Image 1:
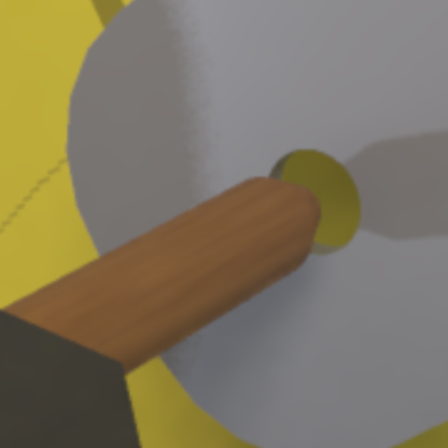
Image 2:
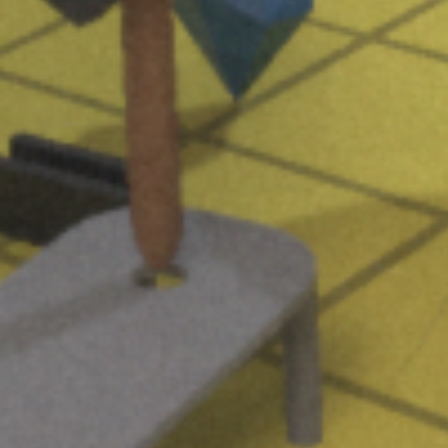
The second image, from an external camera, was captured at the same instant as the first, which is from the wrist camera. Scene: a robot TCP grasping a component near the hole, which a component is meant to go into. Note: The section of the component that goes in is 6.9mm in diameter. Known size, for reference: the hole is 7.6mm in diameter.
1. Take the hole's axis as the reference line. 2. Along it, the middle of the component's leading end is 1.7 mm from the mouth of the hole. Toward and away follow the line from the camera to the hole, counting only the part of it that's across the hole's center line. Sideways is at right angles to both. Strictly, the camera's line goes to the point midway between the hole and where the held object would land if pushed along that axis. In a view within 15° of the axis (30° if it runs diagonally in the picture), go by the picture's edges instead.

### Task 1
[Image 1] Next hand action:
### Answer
It's lined up and straight, so push it straight in.
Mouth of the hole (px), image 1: (312, 202)
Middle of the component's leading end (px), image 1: (299, 208)
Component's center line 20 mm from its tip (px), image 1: (129, 305)
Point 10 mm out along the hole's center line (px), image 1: (235, 246)
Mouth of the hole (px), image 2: (159, 276)
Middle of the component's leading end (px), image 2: (159, 263)
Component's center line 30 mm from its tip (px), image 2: (148, 46)
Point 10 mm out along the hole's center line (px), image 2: (155, 204)
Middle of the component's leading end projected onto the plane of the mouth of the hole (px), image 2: (159, 276)
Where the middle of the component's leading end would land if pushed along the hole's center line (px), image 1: (312, 201)
